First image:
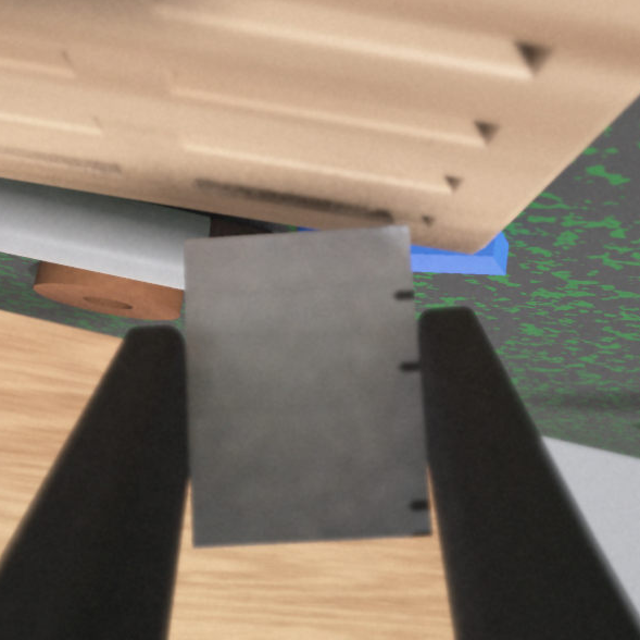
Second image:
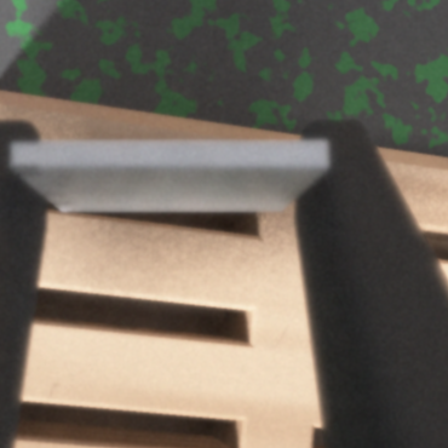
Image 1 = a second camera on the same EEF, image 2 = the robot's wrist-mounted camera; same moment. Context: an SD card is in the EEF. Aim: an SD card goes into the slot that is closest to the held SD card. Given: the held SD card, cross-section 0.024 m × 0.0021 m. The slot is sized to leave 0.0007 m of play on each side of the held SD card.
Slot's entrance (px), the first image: (312, 203)
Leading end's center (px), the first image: (295, 234)
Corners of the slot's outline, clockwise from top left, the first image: (194, 178), (432, 218), (425, 227), (196, 189)
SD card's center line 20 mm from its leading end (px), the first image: (305, 421)
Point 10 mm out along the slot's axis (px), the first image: (298, 293)
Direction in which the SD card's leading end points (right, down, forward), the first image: [-0.05, -0.98, 0.18]
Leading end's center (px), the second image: (171, 201)
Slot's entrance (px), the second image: (154, 206)
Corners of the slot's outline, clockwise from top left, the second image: (43, 175), (263, 205), (260, 236), (39, 208)
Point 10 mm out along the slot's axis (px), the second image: (171, 199)
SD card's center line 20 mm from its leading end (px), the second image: (170, 176)
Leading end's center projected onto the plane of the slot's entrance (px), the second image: (165, 204)
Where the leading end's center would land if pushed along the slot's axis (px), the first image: (300, 203)

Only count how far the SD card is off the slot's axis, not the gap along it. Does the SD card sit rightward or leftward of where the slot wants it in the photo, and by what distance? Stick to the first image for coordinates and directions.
Leftward, 1 mm

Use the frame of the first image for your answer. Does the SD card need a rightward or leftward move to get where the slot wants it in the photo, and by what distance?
Rightward, 1 mm

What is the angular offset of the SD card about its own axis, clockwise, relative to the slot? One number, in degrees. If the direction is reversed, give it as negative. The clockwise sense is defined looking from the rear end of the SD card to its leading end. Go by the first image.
-6

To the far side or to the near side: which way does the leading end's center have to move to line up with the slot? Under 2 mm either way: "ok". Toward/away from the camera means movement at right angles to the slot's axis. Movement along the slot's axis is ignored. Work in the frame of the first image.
ok

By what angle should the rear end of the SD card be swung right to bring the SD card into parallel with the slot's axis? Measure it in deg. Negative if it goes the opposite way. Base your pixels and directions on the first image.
-12

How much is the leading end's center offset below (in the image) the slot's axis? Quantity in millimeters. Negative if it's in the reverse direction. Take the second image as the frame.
0
